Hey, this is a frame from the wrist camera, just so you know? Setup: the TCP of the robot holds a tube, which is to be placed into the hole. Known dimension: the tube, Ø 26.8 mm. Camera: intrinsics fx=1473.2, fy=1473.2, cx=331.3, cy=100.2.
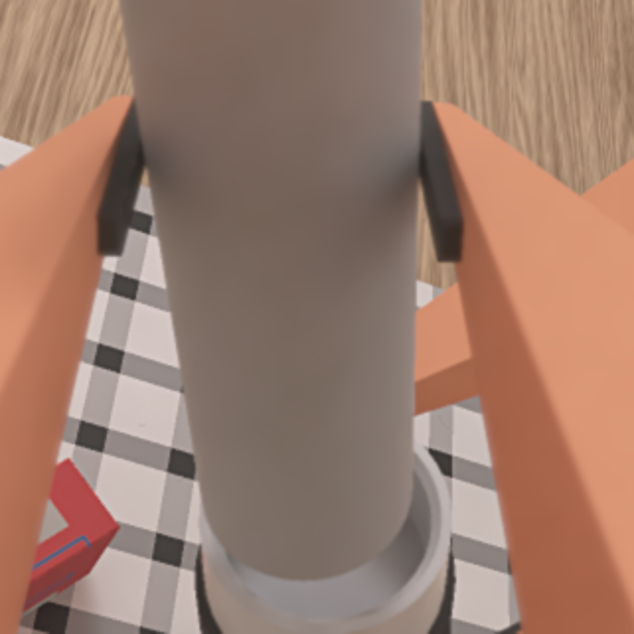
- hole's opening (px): (325, 512)
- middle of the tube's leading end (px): (306, 483)
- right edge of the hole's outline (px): (431, 512)
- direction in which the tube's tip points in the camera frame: [0.03, 0.72, 0.69]
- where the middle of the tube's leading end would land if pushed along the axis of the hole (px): (307, 530)
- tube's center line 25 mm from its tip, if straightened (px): (305, 366)
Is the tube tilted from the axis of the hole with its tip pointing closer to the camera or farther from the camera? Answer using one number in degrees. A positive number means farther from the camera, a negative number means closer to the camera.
-1
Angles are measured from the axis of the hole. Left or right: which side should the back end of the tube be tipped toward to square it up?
Right
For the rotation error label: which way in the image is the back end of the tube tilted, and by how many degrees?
Left, 2°
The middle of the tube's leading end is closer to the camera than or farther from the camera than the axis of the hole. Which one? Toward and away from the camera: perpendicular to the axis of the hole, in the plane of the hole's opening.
closer
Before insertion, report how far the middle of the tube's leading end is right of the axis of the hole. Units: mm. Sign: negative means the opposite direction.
-2.5
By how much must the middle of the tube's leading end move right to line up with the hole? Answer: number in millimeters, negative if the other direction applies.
2.5
